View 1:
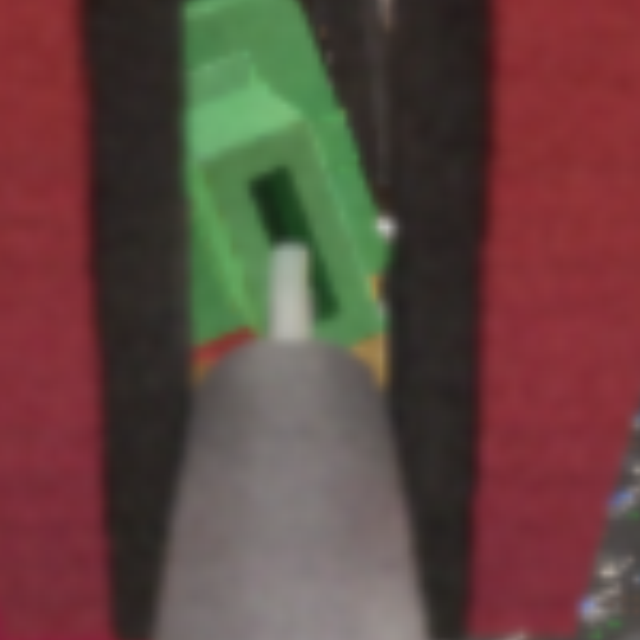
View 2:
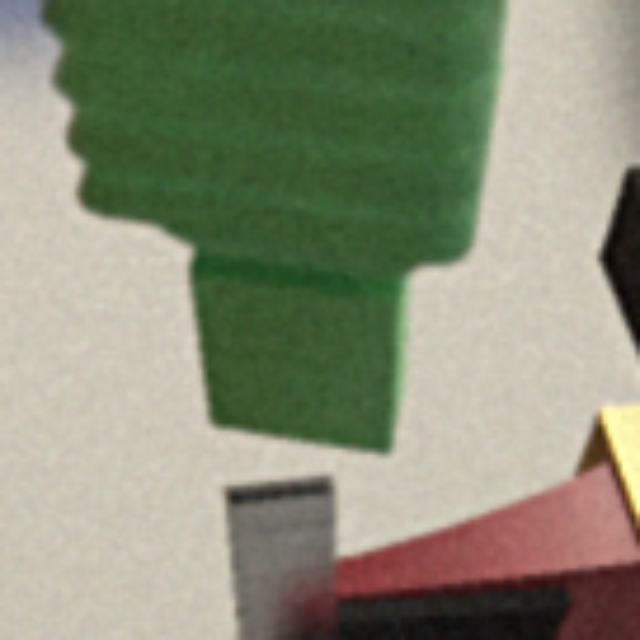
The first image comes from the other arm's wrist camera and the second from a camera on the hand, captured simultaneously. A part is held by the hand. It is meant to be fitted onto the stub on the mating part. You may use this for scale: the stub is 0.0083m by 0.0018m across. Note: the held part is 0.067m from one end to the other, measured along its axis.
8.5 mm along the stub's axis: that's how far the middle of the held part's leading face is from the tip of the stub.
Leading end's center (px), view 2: (308, 406)
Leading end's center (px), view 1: (294, 247)
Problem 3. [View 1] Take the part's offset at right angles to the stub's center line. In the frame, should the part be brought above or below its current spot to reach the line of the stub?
Below
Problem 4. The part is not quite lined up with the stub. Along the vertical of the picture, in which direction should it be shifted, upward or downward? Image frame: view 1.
Downward
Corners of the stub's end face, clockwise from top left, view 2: (226, 484), (331, 472), (334, 486), (227, 498)
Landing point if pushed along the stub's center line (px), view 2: (309, 479)
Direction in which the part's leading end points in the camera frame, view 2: [0.04, 0.73, 0.68]
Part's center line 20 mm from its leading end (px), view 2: (301, 230)
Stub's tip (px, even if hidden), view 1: (289, 326)
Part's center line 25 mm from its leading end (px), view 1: (236, 180)
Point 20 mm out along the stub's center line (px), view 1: (288, 245)
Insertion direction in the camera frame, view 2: [0.03, 0.83, 0.56]
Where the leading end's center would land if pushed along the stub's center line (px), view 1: (295, 282)
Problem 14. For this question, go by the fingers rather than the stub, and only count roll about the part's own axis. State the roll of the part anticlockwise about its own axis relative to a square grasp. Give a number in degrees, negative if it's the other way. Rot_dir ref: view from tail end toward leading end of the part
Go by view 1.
-13
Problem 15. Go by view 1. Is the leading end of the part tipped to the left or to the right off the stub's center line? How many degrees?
9 degrees right
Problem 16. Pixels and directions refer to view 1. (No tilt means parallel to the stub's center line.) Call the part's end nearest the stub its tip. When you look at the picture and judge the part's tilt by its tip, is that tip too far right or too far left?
The tip is too far right.
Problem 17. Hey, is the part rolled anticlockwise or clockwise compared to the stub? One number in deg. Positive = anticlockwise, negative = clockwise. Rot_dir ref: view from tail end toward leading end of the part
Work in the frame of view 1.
-20
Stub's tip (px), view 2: (280, 485)
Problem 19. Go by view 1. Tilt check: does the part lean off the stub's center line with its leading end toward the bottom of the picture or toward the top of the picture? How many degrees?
2 degrees up
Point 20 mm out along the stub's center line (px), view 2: (271, 299)
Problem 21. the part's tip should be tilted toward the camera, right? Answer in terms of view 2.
yes
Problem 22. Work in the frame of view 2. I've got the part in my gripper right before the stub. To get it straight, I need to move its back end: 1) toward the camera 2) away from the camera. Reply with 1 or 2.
2
